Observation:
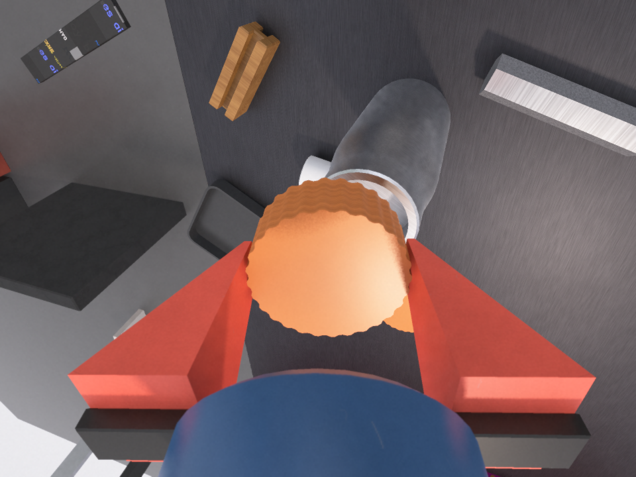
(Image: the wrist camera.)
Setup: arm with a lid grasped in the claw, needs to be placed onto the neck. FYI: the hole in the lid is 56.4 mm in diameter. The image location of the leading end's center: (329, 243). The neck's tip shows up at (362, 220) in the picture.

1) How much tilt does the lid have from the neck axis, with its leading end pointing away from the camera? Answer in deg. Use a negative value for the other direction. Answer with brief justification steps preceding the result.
Leading end at (329, 243)
20 mm back along its center line: (328, 274)
If it were straight, that would be at (313, 274)
The difference has a component of 5.1 px nearer to the camera
At about 1.81 px/mm, that's 5.1 / 1.81 = 2.8 mm
Its tail end leans asin(2.8 / 20) = 8° that way, so its leading end points further from the camera
Answer: 8

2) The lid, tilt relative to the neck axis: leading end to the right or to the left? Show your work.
Leading end at (329, 243)
20 mm back along its center line: (328, 274)
If it were straight, that would be at (313, 274)
The difference has a component of 13.8 px to the right
At about 2.62 px/mm, that's 13.8 / 2.62 = 5.3 mm
Its tail end leans asin(5.3 / 20) = 15° that way, so its leading end points to the left
Answer: left

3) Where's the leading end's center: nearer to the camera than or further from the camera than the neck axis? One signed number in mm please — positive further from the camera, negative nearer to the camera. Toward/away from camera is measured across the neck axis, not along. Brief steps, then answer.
Leading end at (329, 243), neck at (362, 220)
Gap along the axis ≈ 31.6 mm
Pushed straight on, it lands at (349, 205)
Its miss has a component of 8.5 px nearer to the camera
Scale that way ≈ 1.66 px/mm
Offset = 8.5 / 1.66 = 5.1 mm
Answer: -5.1
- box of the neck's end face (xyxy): [312, 172, 416, 262]
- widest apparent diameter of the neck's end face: 107 px
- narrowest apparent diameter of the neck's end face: 86 px
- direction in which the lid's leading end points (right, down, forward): [0.04, -0.57, 0.82]
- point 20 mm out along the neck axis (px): (351, 244)
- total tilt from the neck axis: 17°
